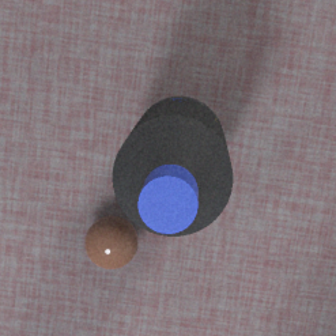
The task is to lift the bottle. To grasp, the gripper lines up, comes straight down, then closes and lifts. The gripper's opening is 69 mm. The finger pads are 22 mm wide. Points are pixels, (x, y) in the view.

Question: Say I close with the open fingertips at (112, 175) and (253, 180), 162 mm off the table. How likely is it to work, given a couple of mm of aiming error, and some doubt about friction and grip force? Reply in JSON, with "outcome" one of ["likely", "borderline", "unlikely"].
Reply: {"outcome": "borderline"}
